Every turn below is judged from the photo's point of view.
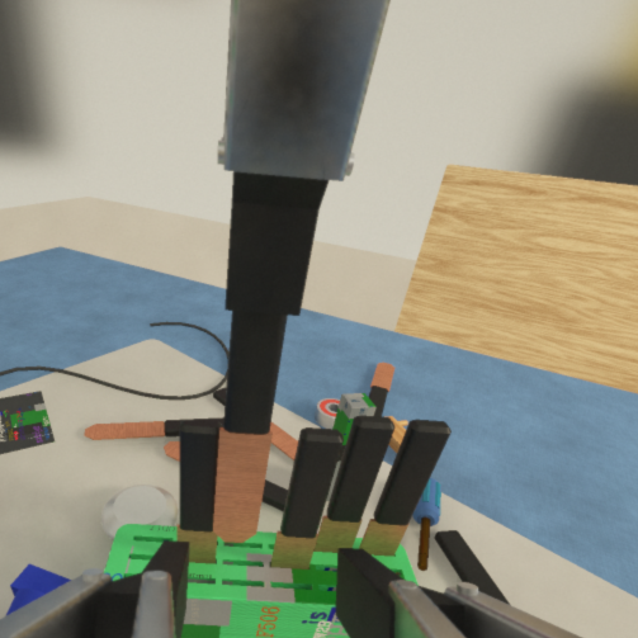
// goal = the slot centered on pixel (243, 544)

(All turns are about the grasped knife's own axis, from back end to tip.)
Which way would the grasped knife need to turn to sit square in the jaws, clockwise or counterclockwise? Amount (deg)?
0°
